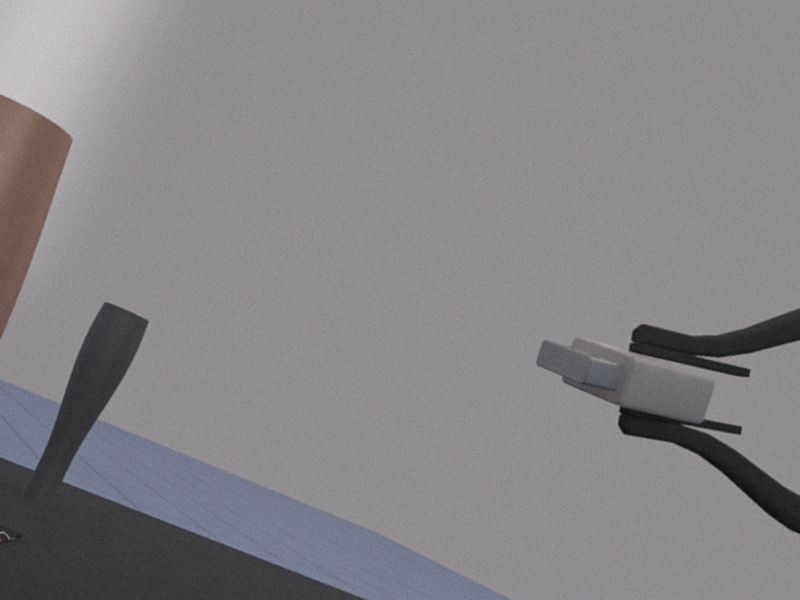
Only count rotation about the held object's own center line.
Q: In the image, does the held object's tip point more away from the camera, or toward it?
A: Toward

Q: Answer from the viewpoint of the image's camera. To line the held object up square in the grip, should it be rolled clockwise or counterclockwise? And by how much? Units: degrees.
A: Counterclockwise, 10°

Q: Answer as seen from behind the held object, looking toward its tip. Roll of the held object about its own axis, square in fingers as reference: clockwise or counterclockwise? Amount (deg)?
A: Counterclockwise, 10°
